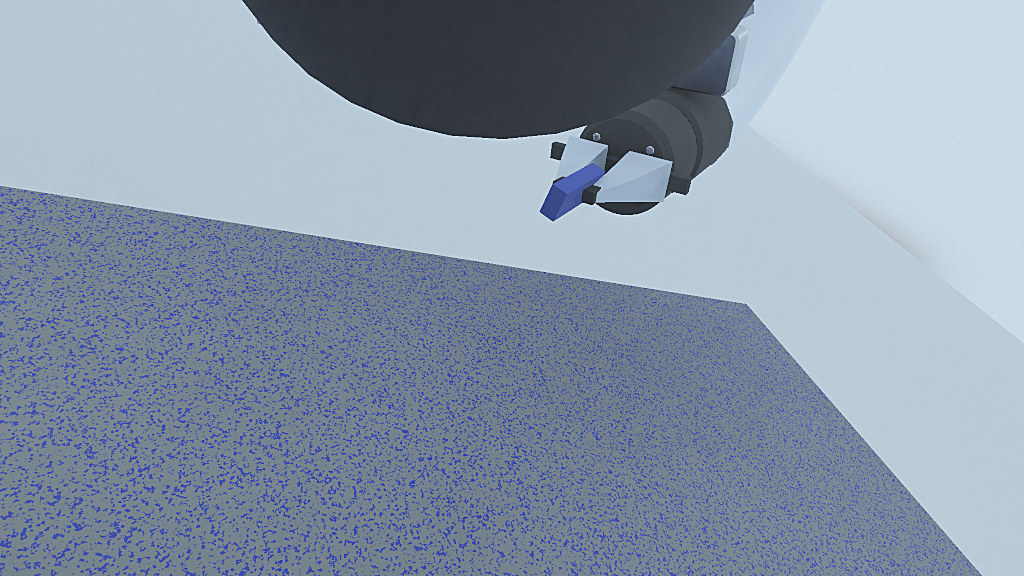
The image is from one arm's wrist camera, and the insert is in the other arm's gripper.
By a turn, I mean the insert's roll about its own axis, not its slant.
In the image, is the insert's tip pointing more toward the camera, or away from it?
toward
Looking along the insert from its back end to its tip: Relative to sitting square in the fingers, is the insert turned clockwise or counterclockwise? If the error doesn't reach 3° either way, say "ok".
counterclockwise
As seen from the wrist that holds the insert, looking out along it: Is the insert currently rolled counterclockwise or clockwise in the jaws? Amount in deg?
18° counterclockwise
